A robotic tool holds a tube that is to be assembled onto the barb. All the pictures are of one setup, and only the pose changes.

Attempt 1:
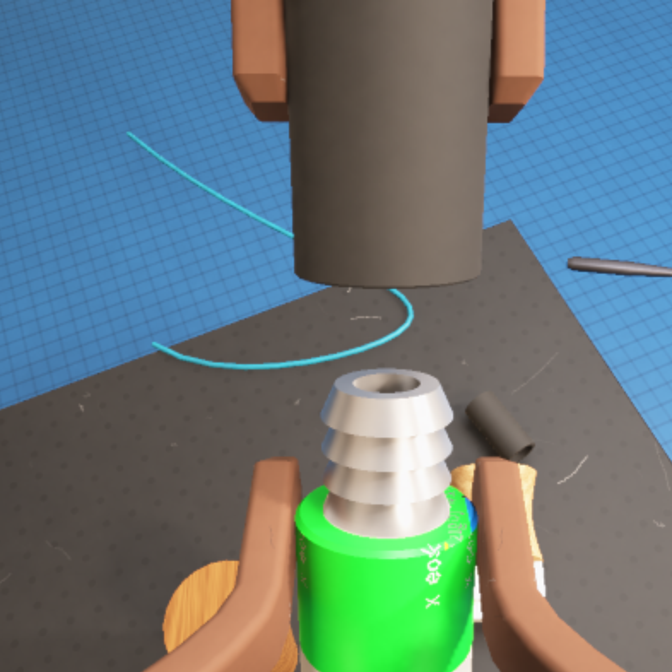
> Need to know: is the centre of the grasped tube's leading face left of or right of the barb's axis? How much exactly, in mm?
0.0 mm

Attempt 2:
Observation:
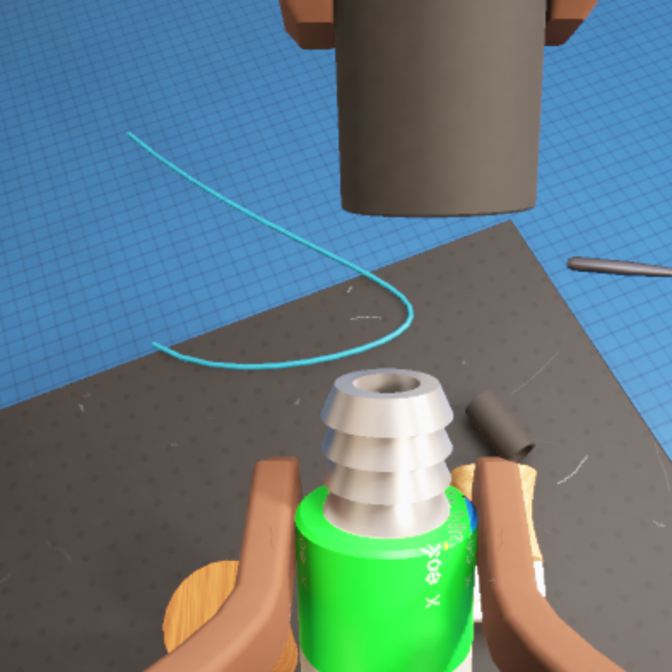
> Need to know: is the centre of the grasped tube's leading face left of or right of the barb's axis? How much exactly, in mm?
Right, 5.1 mm

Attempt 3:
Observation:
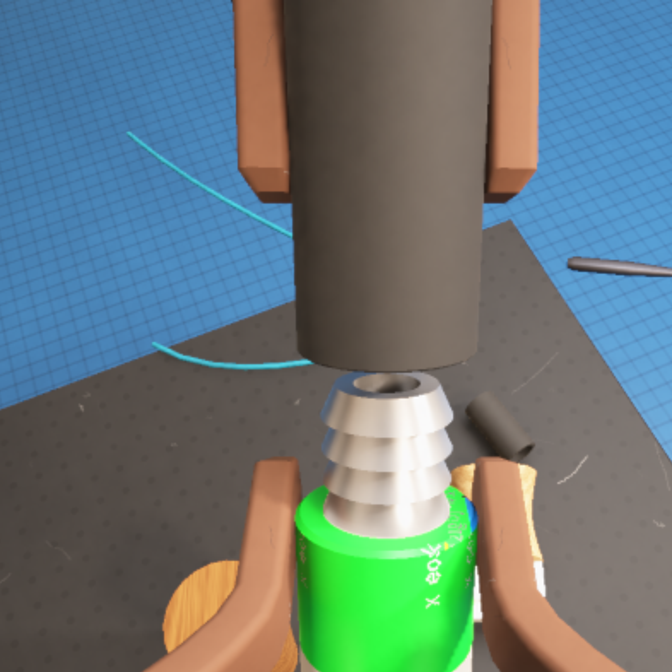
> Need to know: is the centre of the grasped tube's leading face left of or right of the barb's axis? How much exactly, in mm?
0.0 mm

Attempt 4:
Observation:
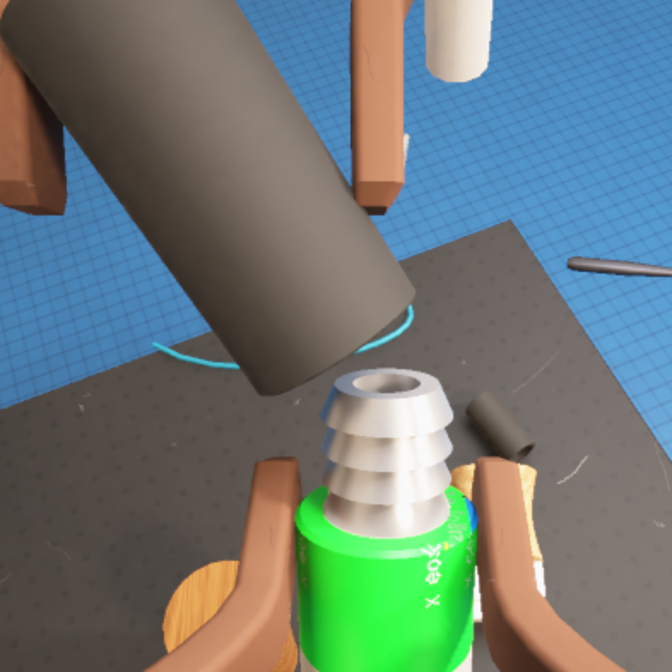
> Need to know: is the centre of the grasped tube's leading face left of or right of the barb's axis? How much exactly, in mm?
Left, 5.2 mm

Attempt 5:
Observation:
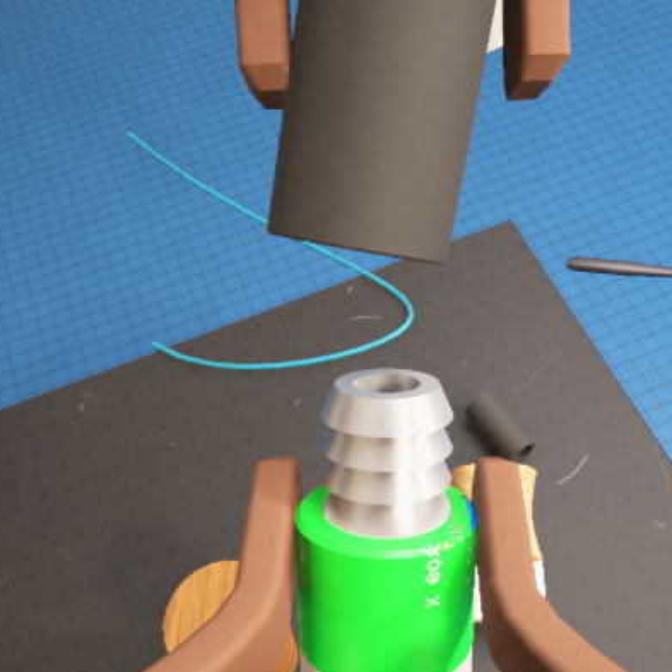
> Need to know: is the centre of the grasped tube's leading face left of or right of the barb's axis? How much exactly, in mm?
Left, 3.2 mm

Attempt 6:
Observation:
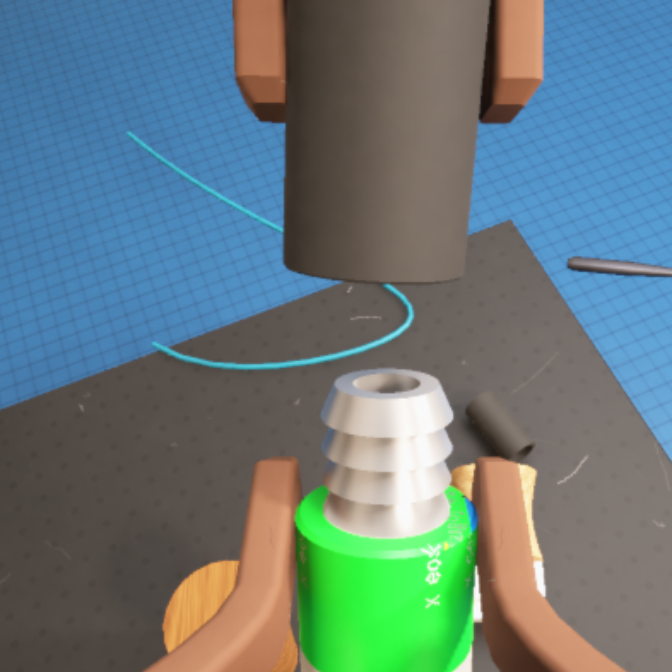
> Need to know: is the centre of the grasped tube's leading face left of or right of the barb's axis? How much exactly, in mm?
Left, 1.5 mm

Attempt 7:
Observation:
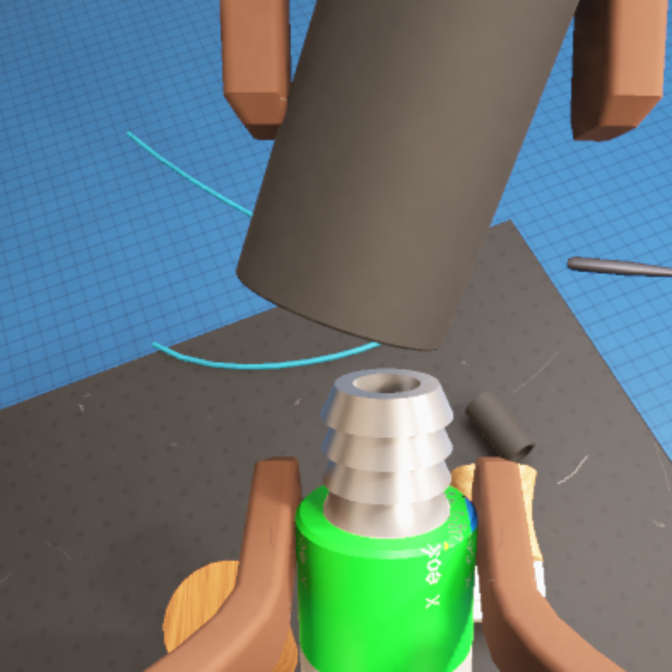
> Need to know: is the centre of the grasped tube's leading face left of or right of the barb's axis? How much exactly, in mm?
Left, 4.5 mm

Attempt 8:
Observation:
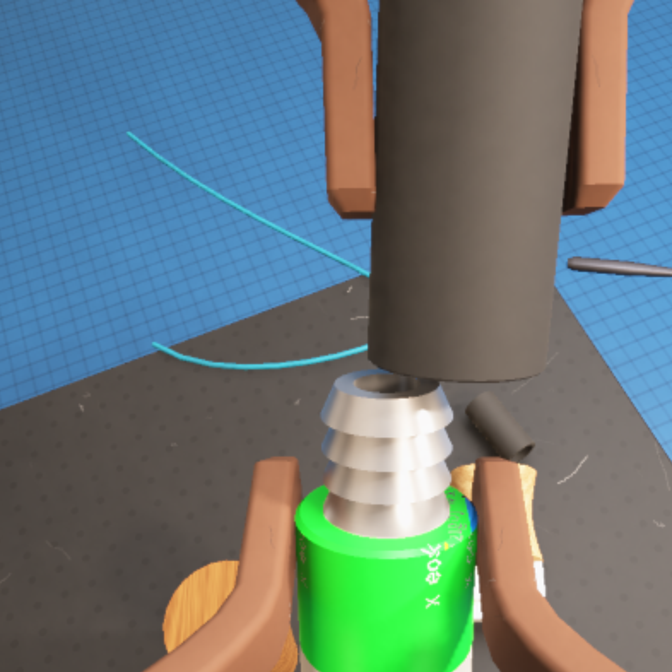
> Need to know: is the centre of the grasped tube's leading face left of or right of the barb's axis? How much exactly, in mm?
Right, 7.5 mm
